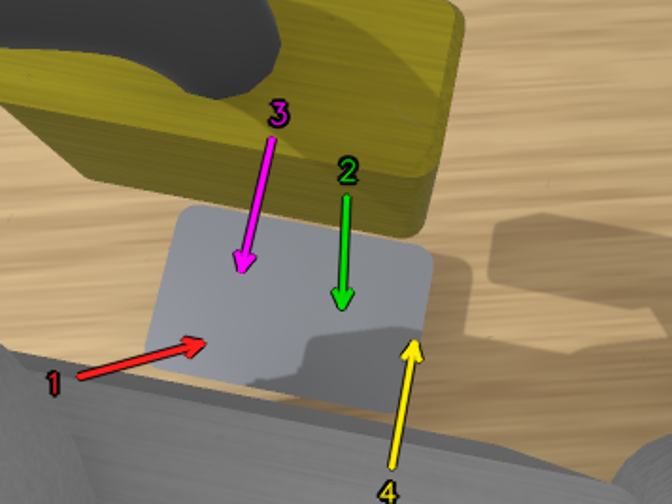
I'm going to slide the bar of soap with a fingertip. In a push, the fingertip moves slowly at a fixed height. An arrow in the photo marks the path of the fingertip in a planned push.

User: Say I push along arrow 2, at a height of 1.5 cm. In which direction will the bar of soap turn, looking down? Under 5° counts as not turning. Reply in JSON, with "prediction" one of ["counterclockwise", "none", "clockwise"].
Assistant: {"prediction": "clockwise"}
